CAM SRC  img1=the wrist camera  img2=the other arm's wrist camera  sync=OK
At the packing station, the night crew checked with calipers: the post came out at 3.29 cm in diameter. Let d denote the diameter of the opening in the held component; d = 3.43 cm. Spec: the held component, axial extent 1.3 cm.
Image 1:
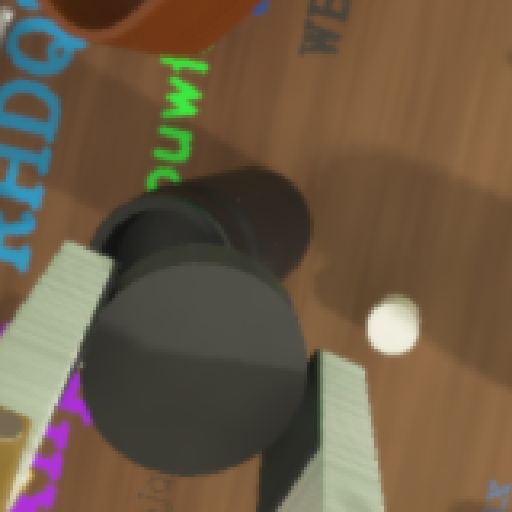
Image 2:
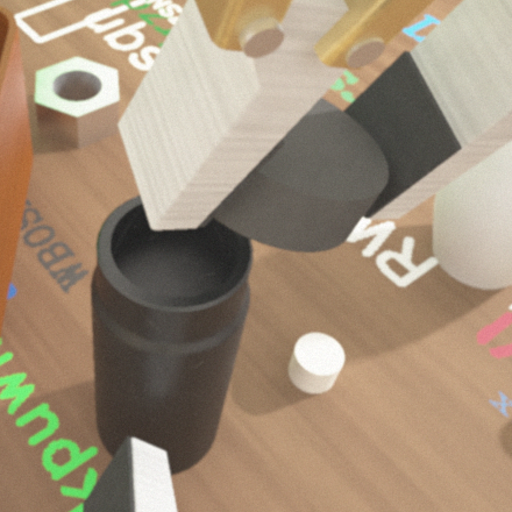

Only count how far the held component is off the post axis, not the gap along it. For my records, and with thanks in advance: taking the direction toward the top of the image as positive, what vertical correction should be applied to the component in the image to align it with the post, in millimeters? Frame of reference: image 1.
+10.0 mm
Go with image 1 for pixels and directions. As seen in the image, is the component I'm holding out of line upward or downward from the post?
downward
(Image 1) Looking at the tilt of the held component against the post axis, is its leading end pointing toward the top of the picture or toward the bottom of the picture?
Up
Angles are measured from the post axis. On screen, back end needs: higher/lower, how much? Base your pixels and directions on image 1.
Higher, 7°
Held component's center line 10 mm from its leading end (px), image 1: [196, 365]
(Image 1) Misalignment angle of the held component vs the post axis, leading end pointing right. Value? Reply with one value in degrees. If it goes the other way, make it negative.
-17
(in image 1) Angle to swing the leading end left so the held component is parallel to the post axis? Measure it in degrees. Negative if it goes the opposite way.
-17
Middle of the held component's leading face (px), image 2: [262, 182]
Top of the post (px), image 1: [158, 274]
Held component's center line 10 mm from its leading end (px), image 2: [285, 141]
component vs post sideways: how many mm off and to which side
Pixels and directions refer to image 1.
13.1 mm, right
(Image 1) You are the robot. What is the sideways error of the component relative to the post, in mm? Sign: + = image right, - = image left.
+13.1 mm
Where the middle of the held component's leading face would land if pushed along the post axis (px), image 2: [250, 233]
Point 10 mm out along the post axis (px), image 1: [140, 283]
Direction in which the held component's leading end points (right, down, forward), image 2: [-0.31, 0.71, 0.64]
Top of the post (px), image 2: [174, 244]
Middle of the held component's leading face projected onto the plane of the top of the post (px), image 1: [220, 324]
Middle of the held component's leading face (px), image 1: [196, 343]
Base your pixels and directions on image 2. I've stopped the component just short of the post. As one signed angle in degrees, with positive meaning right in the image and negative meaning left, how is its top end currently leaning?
15°
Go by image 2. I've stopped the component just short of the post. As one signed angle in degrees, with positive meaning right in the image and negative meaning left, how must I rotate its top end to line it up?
-15°
